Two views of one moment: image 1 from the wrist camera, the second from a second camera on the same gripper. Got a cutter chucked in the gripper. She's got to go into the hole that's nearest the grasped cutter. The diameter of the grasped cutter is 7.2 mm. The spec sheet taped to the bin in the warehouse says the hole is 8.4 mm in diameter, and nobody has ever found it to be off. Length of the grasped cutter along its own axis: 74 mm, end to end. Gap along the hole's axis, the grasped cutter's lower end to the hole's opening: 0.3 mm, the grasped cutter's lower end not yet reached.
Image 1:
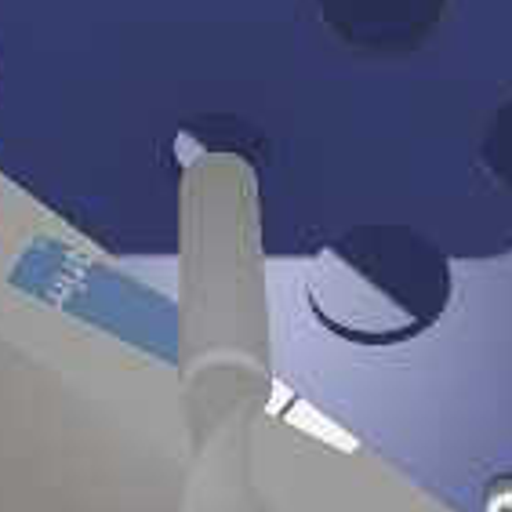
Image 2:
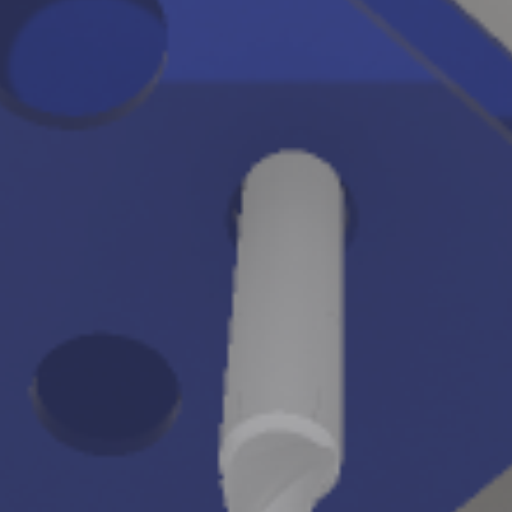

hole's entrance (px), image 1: [218, 155]
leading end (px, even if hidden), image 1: [218, 182]
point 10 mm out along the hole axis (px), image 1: [216, 210]
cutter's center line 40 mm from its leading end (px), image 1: [228, 451]
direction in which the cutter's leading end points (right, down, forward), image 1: [-0.03, -0.55, 0.84]
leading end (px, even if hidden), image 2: [292, 190]
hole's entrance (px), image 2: [292, 219]
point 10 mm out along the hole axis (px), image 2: [293, 290]
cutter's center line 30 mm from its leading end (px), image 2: [281, 437]
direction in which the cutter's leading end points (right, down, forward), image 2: [0.04, -0.57, 0.82]
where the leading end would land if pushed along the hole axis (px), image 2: [292, 188]
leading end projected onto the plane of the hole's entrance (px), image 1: [218, 180]
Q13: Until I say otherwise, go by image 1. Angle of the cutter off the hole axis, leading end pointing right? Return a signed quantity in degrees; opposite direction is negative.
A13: -1.9
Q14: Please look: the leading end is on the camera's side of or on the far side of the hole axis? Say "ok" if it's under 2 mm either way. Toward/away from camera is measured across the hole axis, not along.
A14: far side
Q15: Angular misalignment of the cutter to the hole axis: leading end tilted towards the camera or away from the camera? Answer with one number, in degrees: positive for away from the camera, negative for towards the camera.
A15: 1.1
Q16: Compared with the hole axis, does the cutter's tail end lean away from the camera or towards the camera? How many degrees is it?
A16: towards, 1.1 degrees
